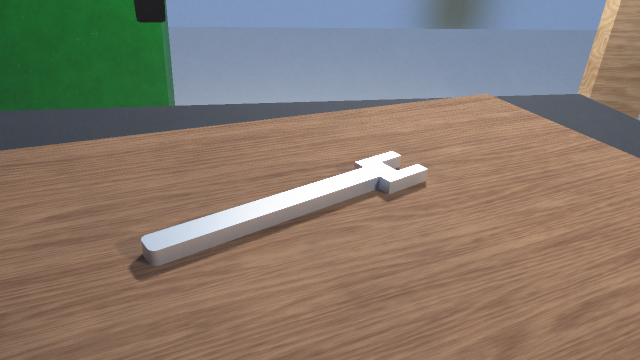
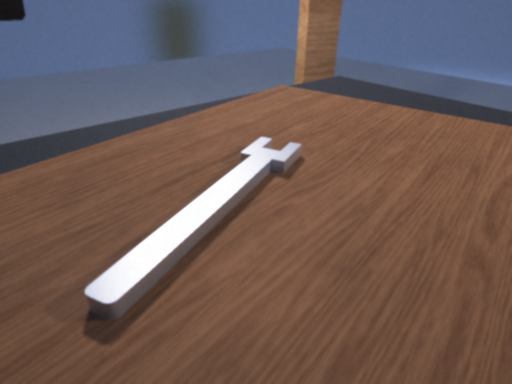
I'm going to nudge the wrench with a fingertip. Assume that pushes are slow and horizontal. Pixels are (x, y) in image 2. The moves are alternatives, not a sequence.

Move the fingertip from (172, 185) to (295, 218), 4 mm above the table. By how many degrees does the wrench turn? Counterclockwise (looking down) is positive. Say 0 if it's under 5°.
34

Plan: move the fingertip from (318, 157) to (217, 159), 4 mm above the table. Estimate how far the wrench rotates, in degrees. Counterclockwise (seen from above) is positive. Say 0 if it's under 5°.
28

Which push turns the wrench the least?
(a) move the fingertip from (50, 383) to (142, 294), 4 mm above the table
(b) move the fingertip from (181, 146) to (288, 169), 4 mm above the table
(a)

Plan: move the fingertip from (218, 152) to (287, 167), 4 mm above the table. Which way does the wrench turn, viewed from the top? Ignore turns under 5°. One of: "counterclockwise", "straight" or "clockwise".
clockwise

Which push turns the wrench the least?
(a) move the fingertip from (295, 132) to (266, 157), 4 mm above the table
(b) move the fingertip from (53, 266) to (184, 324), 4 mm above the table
(a)

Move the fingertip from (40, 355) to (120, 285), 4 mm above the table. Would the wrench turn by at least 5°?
No
